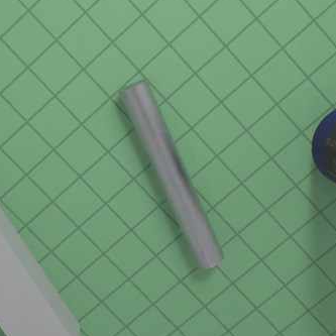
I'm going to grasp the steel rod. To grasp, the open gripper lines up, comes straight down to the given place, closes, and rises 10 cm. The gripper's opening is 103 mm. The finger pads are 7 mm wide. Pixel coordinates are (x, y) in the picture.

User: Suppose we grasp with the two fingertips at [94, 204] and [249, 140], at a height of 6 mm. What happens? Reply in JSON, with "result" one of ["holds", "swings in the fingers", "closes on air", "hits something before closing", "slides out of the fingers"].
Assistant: {"result": "holds"}
